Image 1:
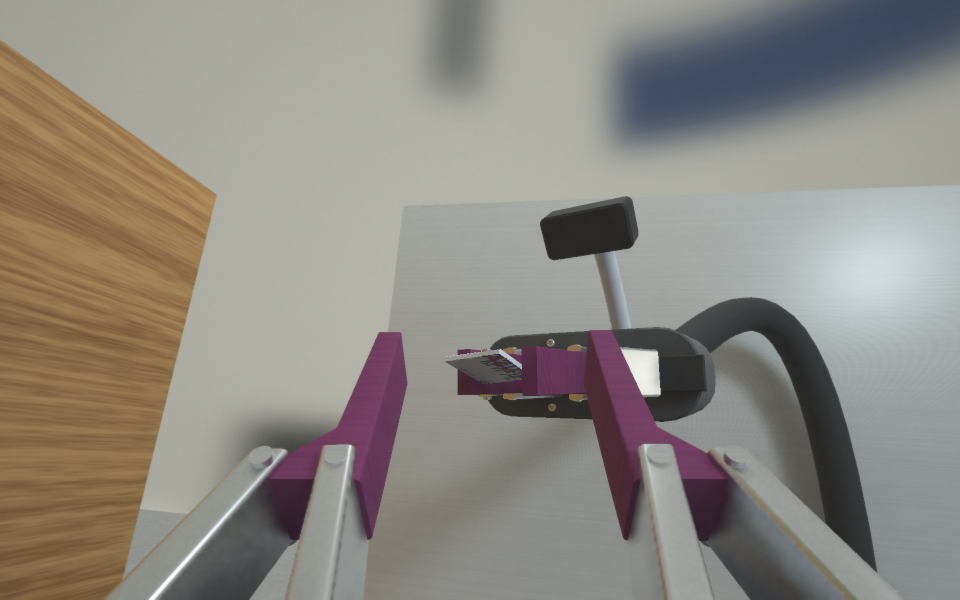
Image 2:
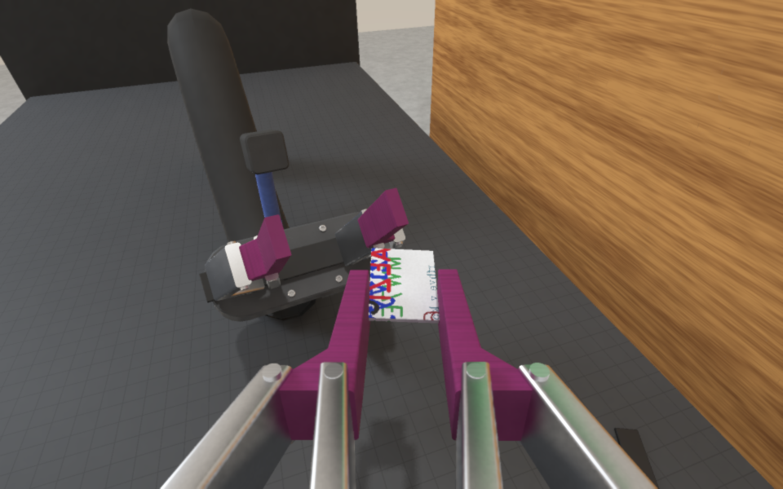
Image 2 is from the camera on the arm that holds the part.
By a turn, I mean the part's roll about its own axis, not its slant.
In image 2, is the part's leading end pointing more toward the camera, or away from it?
away
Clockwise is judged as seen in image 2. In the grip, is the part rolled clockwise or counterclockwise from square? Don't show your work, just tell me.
clockwise
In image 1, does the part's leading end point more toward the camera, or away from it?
toward
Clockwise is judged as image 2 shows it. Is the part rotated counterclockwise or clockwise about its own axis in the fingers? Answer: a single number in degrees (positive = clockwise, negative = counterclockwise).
6
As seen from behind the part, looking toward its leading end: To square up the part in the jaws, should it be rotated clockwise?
no
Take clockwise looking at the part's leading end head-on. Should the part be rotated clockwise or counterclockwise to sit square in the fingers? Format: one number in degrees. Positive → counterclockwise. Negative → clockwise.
-6
